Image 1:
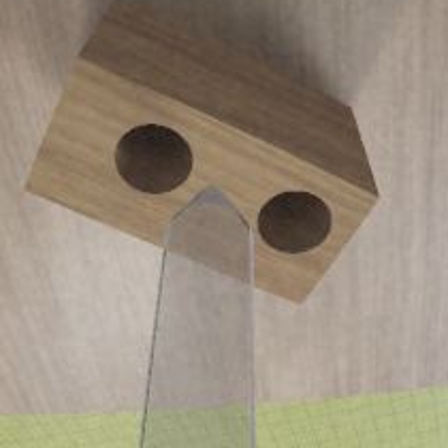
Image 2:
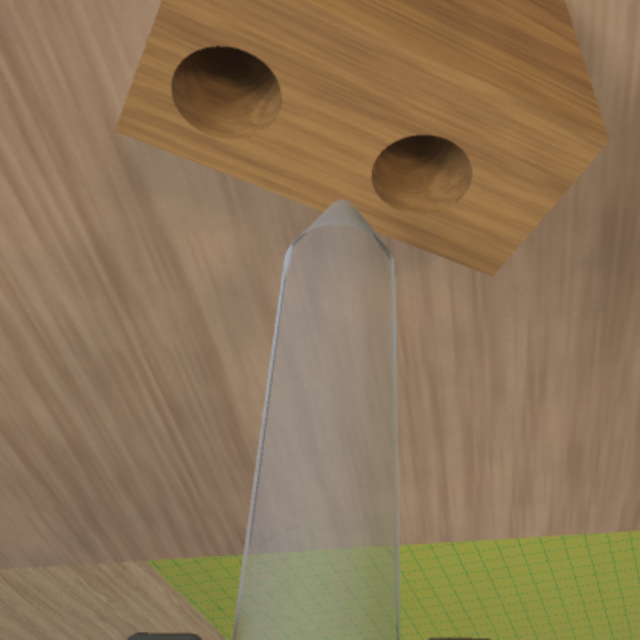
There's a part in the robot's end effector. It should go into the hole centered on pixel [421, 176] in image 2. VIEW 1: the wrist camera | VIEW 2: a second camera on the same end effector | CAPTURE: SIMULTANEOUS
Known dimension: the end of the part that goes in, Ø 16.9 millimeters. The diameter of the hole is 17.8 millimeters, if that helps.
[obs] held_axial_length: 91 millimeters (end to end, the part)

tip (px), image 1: (211, 192)
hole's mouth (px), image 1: (153, 159)
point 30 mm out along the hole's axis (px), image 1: (135, 236)
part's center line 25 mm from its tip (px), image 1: (206, 273)
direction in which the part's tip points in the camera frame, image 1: [0.00, -0.64, 0.77]
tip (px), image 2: (342, 210)
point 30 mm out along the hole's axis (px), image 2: (429, 300)
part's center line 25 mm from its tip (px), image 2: (336, 312)
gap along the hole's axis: 11 mm
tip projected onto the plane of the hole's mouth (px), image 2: (344, 168)
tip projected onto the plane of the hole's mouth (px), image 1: (214, 166)
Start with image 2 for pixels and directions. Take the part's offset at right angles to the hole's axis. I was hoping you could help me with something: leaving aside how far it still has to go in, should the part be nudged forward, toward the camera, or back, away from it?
back
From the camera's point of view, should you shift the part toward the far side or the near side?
The far side
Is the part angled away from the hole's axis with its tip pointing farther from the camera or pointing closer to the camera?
farther
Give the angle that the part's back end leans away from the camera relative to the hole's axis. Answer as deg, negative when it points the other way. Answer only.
-5
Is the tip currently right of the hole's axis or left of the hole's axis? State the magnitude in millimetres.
13 mm left
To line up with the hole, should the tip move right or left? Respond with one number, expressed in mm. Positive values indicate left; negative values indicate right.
-13
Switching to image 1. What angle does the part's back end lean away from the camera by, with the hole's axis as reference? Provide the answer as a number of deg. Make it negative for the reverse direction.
5
